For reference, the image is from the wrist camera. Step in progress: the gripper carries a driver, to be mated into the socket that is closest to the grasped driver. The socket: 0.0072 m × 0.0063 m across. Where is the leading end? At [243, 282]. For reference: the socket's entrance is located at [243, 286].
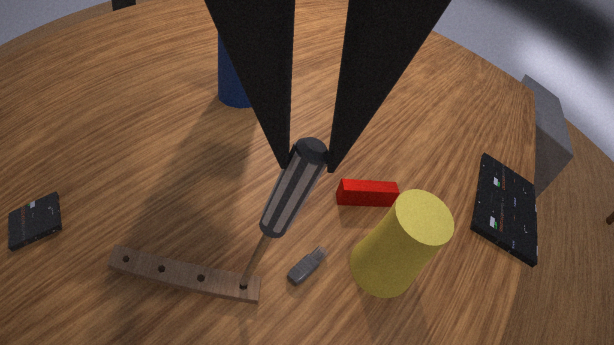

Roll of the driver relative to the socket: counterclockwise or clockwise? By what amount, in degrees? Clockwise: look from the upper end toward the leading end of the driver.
Hard to tell from this view: probably between 18 degrees clockwise and 14 degrees counterclockwise. I'd look again from closer, or from another side.
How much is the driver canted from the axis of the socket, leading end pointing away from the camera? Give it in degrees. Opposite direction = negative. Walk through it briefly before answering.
Leading end at [243, 282]
50 mm back along its center line: [259, 252]
If it were straight, that would be at [242, 257]
The difference has a component of 5.5 px away from the camera
At about 1.32 px/mm, that's 5.5 / 1.32 = 4.2 mm
Its upper end leans asin(4.2 / 50) = 5° that way, so its leading end points toward the camera
So: -5
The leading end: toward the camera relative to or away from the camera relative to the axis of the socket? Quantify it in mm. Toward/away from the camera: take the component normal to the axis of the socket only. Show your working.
Leading end at [243, 282], socket at [243, 286]
Gap along the axis ≈ 2.1 mm
Pushed straight in, it lands at [243, 283]
Its miss has a component of 2.3 px away from the camera
Scale that way ≈ 1.12 px/mm
Offset = 2.3 / 1.12 = 2.1 mm
So: Away, 2.1 mm
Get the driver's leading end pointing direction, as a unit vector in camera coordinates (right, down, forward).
[-0.38, 0.71, 0.59]
